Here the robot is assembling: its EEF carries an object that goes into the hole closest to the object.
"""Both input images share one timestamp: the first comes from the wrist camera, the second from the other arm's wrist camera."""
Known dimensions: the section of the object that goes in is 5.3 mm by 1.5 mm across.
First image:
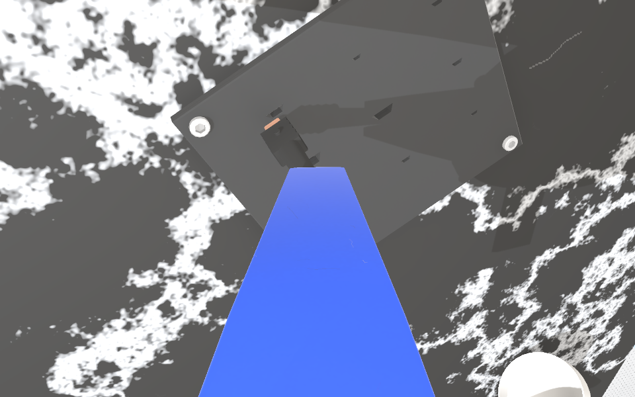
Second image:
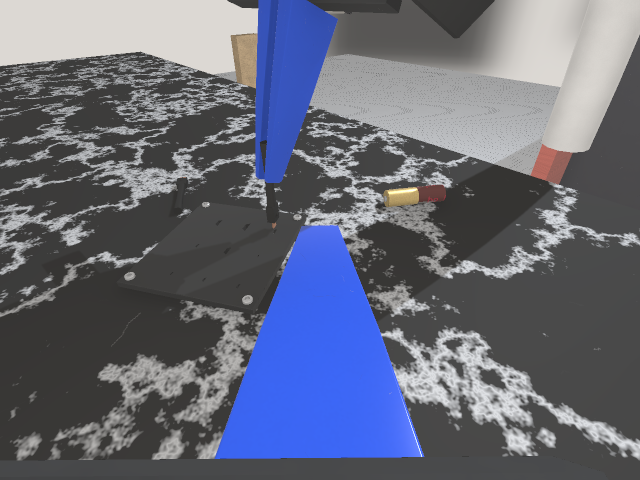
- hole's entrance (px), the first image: (276, 112)
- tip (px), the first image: (271, 123)
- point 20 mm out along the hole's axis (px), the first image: (297, 141)
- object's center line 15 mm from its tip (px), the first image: (286, 145)
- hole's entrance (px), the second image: (274, 231)
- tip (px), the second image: (274, 226)
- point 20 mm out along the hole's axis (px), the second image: (271, 207)
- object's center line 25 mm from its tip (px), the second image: (270, 196)
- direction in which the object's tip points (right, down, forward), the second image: [0.01, 0.81, 0.59]
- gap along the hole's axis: 1.7 mm
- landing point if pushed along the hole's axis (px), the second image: (274, 228)
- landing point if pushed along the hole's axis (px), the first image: (270, 121)
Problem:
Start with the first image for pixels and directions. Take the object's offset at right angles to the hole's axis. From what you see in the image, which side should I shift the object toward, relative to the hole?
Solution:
The right
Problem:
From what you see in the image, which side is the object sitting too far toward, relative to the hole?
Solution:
The left
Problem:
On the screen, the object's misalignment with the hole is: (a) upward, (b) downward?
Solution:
(b) downward
